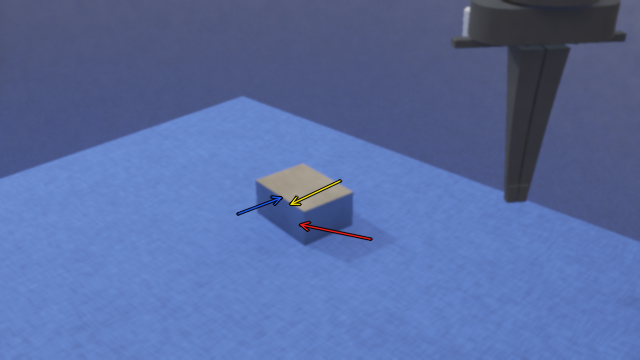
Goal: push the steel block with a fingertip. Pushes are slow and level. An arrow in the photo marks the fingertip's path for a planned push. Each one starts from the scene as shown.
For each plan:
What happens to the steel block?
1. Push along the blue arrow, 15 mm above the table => It slides, and turns clockwise by about 25° (seen from above).
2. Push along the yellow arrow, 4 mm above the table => It slides, and turns counterclockwise by about 35° (seen from above).
